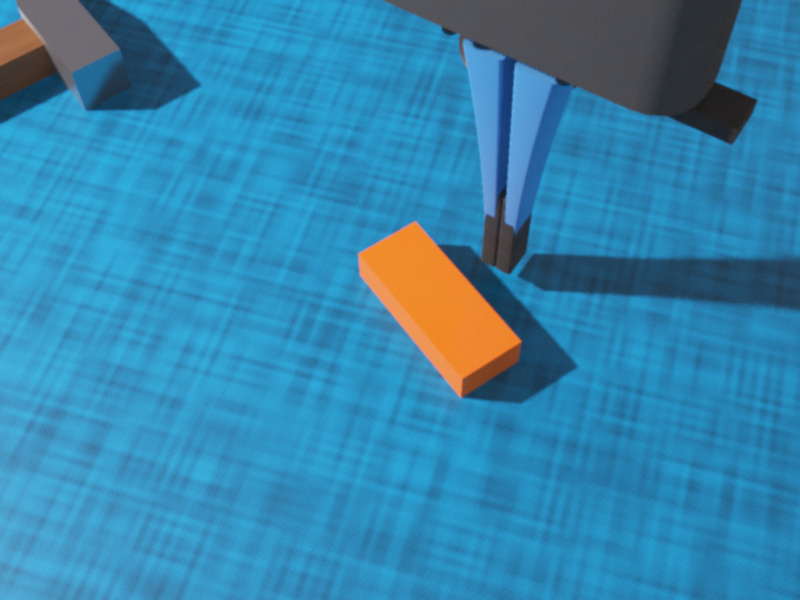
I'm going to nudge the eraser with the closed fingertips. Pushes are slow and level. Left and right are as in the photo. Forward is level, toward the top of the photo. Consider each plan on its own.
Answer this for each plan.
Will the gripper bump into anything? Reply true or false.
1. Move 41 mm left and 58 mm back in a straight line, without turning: true
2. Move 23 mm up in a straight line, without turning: false
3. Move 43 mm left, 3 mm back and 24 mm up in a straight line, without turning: false
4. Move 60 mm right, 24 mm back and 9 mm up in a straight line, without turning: false
